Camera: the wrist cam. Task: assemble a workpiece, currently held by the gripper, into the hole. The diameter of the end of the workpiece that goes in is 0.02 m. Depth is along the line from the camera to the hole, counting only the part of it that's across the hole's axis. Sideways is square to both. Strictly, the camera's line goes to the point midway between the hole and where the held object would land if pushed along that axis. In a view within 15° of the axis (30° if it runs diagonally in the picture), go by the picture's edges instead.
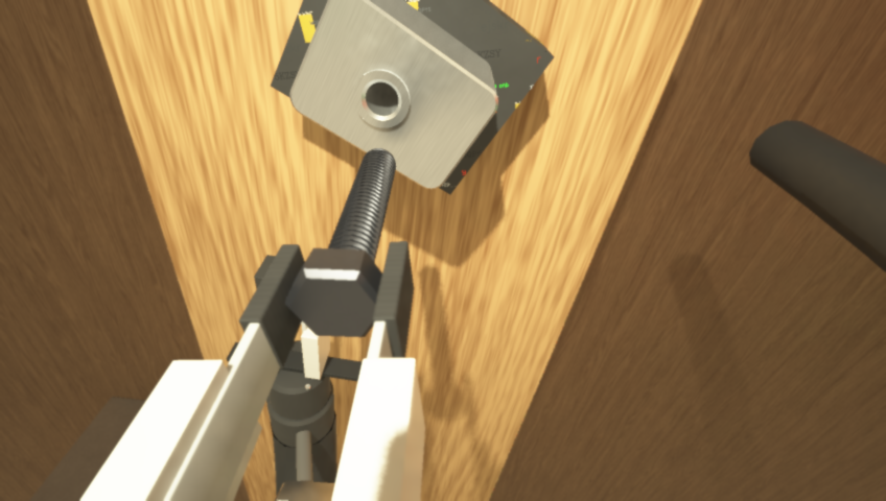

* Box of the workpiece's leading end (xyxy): [364, 148, 394, 177]
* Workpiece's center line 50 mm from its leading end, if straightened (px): (362, 205)
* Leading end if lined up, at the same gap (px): (372, 115)
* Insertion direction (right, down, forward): [0.04, -0.58, 0.81]
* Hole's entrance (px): (381, 100)

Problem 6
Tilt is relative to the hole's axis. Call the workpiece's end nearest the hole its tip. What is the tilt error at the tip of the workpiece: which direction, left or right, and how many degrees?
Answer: Left, 2°

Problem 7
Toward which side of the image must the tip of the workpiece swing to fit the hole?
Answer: Right

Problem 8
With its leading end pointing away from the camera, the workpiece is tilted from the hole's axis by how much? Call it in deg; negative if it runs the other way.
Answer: 1

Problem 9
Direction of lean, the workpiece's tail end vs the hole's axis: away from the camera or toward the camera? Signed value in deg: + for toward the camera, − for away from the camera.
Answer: 1
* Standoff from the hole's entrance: 28.7 mm
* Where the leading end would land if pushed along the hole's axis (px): (387, 144)
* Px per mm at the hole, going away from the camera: 1.6
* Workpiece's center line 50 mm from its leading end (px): (366, 205)

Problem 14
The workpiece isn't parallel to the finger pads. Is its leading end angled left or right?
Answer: Left
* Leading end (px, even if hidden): (379, 163)

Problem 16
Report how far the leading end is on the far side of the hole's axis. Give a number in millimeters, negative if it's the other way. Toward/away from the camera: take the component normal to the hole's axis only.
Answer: 23.9

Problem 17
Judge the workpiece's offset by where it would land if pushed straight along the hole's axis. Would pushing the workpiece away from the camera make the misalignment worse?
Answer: Yes
